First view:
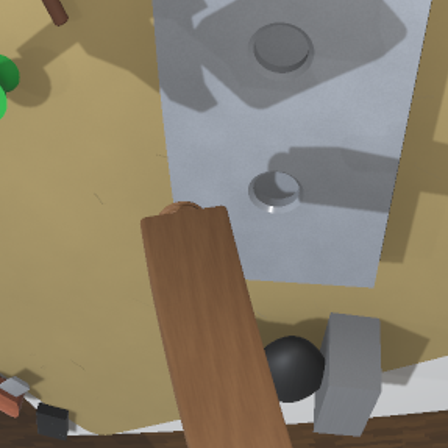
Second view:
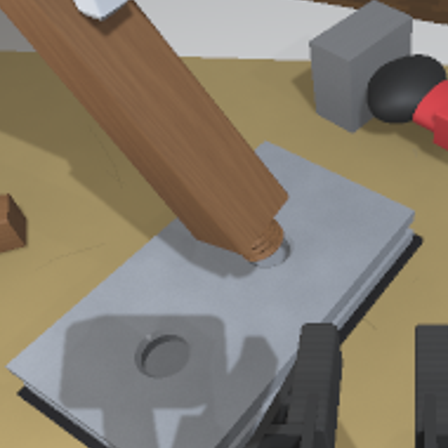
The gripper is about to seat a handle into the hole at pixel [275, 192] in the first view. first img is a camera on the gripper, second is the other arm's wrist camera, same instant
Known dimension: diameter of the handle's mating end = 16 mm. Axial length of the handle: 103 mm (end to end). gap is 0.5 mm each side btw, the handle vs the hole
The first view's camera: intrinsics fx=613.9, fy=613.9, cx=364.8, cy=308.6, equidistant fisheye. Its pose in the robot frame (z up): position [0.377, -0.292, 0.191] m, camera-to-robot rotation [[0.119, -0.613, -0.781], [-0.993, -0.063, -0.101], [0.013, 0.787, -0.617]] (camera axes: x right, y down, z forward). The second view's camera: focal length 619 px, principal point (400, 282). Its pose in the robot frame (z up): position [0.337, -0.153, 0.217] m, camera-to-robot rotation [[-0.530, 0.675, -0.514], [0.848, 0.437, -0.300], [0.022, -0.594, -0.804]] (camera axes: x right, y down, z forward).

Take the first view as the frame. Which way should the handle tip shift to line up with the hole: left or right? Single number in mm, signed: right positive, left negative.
28.4
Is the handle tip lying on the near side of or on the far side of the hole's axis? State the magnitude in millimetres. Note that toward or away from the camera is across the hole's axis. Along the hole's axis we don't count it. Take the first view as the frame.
Near side, 18.2 mm
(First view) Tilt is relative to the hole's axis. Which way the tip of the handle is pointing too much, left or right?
It points too much to the left.
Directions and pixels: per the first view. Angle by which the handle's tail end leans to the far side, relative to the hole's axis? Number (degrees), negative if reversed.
-14
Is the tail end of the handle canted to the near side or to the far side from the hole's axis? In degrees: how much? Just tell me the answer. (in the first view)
Near side, 14 degrees
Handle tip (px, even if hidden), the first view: (181, 222)
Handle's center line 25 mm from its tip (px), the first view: (193, 273)
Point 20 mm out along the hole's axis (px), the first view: (270, 231)
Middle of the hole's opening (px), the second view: (268, 247)
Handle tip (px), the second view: (263, 243)
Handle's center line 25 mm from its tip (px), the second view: (219, 189)
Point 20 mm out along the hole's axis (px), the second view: (260, 213)
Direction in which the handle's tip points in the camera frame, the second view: [0.34, 0.57, 0.75]
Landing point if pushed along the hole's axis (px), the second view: (280, 314)
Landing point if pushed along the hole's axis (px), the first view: (205, 138)
